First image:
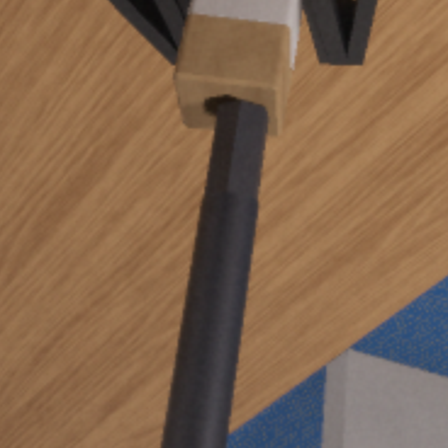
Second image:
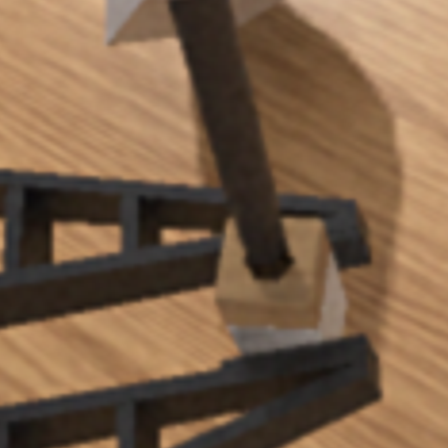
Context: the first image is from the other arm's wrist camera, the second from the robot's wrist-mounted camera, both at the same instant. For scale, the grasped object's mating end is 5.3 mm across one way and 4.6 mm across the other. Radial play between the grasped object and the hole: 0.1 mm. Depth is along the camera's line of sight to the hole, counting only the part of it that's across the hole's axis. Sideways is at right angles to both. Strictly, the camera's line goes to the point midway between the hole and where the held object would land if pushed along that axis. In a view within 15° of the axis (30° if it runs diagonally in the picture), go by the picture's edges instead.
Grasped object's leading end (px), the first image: [244, 109]
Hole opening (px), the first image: [229, 109]
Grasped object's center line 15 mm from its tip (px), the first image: [222, 252]
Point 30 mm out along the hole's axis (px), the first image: [167, 415]
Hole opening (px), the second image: [269, 260]
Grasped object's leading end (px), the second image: [264, 245]
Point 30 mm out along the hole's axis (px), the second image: [222, 140]
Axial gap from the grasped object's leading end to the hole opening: 0.2 mm
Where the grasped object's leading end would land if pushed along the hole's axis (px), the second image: [264, 246]
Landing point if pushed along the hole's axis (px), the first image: [244, 107]
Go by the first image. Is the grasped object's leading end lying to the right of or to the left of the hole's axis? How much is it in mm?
1.4 mm right
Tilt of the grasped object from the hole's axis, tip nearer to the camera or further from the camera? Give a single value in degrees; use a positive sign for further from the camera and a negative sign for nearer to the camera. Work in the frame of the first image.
-2
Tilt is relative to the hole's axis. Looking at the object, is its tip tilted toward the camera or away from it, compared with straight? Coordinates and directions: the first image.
toward
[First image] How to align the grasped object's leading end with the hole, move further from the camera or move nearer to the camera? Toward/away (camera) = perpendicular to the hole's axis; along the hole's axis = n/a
Further
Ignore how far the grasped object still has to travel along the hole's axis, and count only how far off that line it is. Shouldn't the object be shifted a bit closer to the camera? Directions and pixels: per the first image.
No
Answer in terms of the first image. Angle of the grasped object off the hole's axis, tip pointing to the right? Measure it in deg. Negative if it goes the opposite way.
-2
